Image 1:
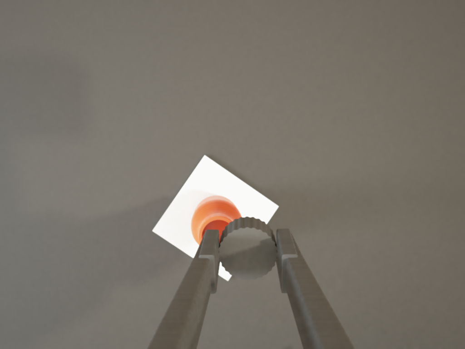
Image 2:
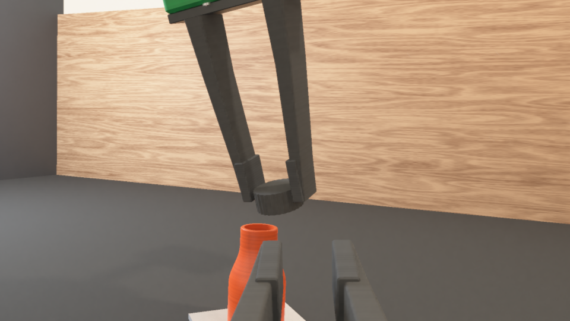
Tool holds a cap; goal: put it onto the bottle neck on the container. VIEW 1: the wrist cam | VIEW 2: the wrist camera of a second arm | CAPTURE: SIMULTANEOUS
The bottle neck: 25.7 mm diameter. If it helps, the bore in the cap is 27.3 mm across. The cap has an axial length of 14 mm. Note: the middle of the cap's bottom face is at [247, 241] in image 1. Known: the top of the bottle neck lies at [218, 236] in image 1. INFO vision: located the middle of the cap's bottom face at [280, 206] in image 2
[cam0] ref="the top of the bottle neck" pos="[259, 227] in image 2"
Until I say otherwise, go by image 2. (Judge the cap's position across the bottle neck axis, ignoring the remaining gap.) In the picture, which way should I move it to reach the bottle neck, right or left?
left
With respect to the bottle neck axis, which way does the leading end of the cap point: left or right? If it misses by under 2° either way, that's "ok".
right
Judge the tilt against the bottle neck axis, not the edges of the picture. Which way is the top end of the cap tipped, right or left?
It's tipped left.
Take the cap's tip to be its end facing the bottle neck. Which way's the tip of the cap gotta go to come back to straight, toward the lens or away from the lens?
Toward
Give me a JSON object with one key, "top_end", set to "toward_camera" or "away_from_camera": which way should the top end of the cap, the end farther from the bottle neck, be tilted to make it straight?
{"top_end": "away_from_camera"}
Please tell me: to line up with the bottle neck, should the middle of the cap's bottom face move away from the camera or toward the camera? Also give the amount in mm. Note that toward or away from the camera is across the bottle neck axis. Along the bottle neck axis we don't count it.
8.6 mm away
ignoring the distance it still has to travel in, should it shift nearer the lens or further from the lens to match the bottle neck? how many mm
further from the lens, 8.6 mm
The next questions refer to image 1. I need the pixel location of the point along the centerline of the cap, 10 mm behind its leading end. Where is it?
[247, 250]
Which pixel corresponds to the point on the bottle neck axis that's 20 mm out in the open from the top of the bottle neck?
[219, 244]
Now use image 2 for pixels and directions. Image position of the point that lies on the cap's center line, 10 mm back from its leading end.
[277, 192]
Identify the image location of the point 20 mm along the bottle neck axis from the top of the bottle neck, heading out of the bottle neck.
[260, 198]
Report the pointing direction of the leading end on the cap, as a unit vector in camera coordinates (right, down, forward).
[0.19, 0.95, 0.24]
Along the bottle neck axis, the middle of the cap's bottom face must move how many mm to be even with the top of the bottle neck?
16.8 mm
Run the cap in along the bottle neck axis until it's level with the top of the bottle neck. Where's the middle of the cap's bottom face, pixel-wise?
[279, 230]
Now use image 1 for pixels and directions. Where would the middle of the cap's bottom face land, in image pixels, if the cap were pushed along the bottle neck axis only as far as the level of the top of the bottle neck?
[244, 235]
